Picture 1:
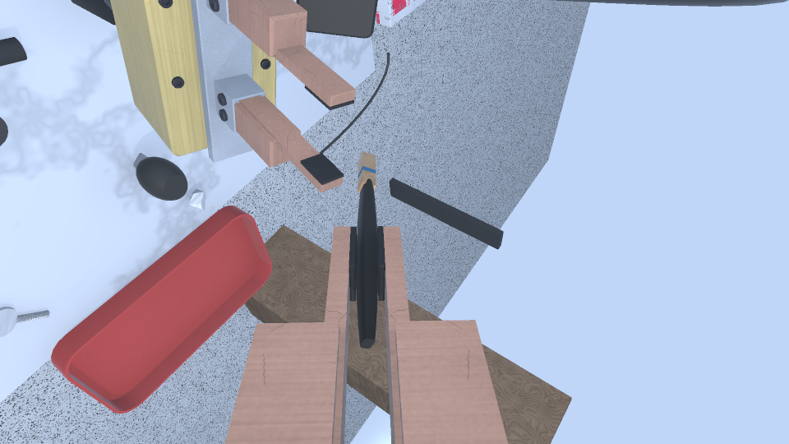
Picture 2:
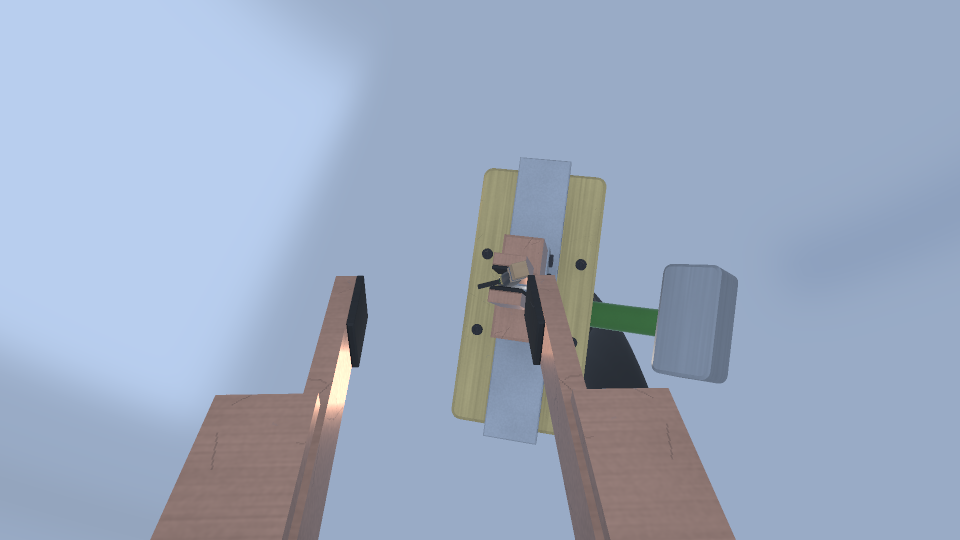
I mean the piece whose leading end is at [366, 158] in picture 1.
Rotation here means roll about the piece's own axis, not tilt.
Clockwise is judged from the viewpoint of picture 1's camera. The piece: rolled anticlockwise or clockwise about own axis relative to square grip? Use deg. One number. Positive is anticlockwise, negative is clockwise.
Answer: -21.8
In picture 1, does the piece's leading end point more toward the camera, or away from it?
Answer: away
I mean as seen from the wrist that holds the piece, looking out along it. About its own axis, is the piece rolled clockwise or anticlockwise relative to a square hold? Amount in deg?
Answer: 21.8° clockwise
